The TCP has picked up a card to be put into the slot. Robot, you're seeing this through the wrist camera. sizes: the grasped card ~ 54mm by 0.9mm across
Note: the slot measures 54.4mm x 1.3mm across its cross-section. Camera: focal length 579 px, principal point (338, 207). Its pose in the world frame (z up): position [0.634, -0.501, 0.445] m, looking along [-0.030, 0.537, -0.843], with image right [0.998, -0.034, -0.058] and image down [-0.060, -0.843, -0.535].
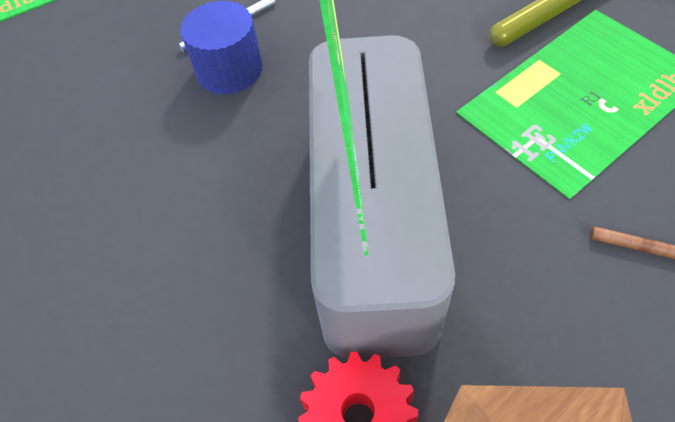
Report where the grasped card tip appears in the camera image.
(356, 171)

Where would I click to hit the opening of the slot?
(367, 114)

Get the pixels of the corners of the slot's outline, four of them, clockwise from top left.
(360, 54), (364, 54), (375, 184), (370, 184)

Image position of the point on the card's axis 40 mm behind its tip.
(334, 38)

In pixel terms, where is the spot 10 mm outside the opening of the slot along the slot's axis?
(366, 91)

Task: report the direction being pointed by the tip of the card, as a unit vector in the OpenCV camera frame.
[0.13, 0.63, 0.76]

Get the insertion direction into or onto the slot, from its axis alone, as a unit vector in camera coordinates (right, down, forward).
[0.06, 0.54, 0.84]

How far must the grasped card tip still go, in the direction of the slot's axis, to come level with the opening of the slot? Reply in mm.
13.3 mm

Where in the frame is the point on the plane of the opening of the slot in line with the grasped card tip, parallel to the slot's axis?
(357, 199)

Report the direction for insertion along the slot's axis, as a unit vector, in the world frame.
[0.00, 0.00, -1.00]

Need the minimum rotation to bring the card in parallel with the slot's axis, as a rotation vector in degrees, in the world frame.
[7, 4, 0]

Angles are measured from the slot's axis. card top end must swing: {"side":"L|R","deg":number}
{"side":"R","deg":4}

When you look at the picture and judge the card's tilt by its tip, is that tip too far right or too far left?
The tip is too far right.

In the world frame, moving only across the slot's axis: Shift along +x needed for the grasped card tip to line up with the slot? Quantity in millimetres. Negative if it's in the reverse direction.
4.5

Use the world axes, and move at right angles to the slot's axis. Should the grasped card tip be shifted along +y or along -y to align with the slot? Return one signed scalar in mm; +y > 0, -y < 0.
30.8

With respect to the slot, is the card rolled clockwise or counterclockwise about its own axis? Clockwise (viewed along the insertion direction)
Counterclockwise

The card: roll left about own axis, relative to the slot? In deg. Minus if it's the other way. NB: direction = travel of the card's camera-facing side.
-3

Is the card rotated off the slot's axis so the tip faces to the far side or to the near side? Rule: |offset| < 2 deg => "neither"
Near side

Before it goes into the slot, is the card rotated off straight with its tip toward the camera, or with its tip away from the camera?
It's rotated with its tip toward the camera.

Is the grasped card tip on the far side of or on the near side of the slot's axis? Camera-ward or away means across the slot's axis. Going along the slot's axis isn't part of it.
Near side

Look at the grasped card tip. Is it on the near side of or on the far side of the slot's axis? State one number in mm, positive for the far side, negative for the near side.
-30.9

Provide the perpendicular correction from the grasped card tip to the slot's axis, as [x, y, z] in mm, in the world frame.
[4.5, 30.8, 0.0]
